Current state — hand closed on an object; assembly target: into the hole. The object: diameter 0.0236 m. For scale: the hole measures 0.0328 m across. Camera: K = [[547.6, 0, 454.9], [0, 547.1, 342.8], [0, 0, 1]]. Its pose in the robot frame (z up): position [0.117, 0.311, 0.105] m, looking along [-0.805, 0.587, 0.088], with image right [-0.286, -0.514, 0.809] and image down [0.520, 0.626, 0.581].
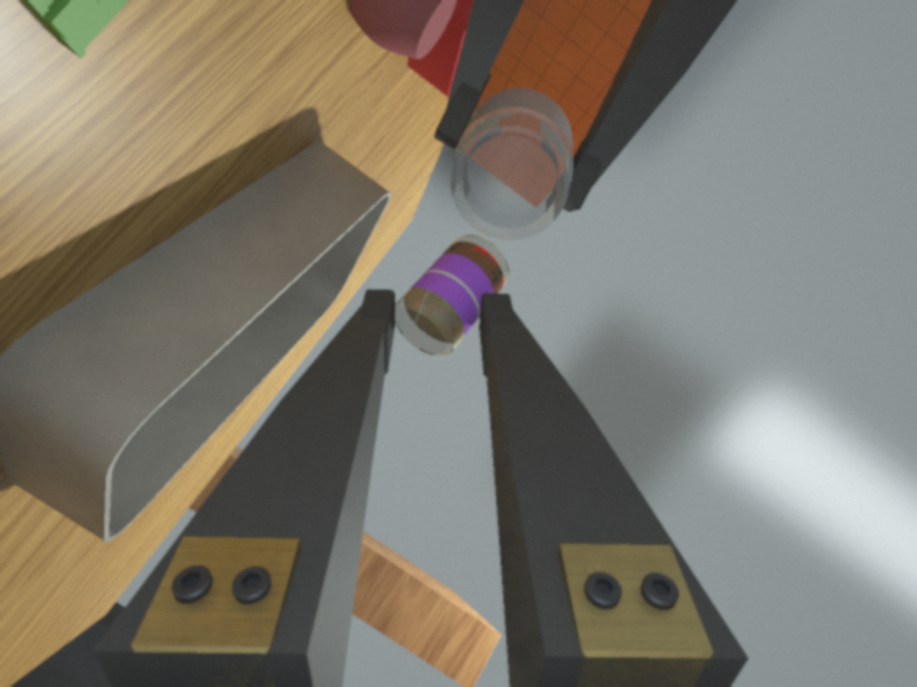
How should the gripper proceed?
Tilt the object's back end 21° to the right and 17° nearer to the camera, pivoting on its leading end. Shift the object 3.3 mm to the right and 24.1 mm nearer to the camera. Then push it straight in.
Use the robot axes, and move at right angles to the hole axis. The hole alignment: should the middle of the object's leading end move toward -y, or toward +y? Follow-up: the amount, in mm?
-y, 23.6 mm
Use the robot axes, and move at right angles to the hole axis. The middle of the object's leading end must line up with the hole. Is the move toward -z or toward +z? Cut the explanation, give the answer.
-z
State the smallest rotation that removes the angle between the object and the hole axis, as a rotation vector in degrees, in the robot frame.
[4, -14, -23]
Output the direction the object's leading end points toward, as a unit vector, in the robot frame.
[-0.92, -0.38, 0.09]
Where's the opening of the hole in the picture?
[508, 186]
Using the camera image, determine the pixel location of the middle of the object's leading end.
[482, 259]
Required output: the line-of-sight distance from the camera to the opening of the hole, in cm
19.6 cm
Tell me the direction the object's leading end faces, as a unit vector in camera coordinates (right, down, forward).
[0.53, -0.67, 0.52]
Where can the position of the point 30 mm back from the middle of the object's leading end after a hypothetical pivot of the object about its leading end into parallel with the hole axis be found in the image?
[471, 306]
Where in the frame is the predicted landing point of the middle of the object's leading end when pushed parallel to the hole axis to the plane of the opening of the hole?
[486, 246]
